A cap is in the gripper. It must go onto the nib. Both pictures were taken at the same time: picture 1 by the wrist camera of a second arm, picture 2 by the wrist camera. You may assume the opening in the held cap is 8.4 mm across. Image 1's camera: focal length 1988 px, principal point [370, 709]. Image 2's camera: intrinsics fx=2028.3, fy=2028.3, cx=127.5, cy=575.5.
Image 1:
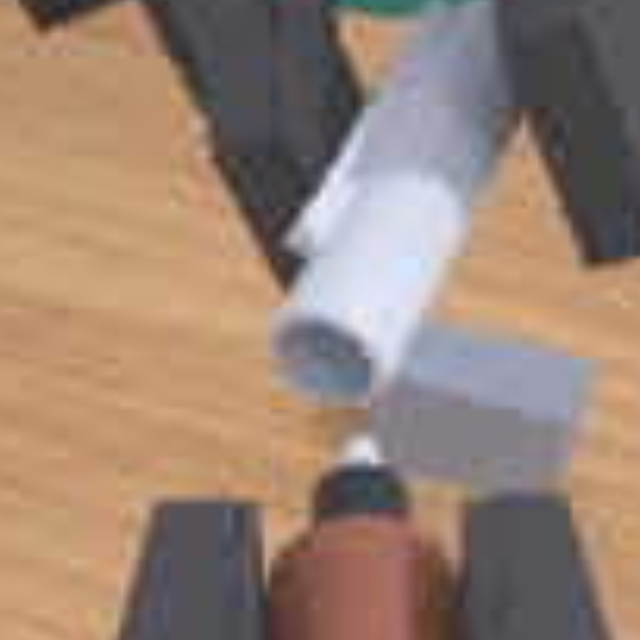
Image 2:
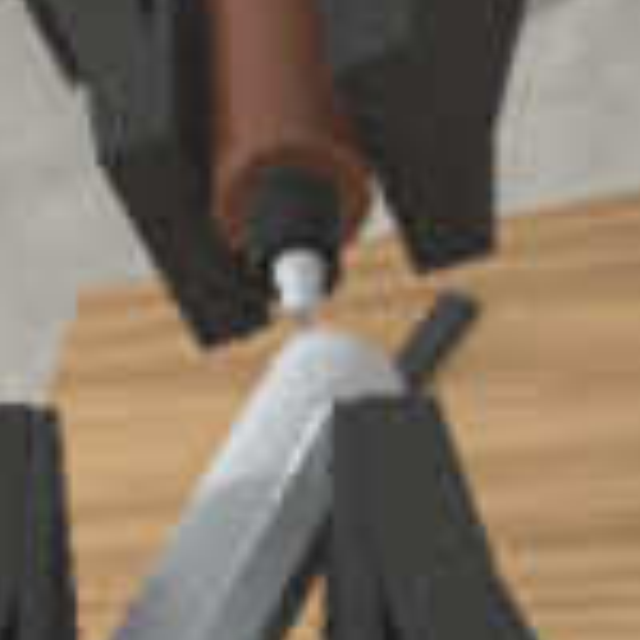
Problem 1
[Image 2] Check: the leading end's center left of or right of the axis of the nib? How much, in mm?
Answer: right, 2.4 mm
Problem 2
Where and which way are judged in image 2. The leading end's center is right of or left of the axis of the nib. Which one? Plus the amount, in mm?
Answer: right, 2.4 mm
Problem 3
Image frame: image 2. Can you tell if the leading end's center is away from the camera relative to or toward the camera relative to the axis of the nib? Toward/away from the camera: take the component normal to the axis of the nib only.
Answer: toward
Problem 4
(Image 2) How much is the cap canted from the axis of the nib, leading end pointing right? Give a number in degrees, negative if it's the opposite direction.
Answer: 23
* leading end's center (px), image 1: [324, 362]
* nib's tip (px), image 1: [359, 449]
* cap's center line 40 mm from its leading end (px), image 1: [490, 59]
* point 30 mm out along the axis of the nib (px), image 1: [356, 226]
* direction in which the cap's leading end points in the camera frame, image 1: [-0.36, 0.77, -0.53]
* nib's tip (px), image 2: [302, 316]
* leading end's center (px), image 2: [341, 384]
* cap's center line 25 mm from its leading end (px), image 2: [213, 613]
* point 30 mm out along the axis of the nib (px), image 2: [325, 592]
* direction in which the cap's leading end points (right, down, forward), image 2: [0.41, -0.67, 0.62]
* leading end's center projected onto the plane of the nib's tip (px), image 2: [332, 300]
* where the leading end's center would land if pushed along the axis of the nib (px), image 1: [323, 443]
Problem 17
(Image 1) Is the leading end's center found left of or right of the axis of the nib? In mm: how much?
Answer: left, 2.7 mm
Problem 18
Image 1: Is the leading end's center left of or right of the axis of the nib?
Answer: left
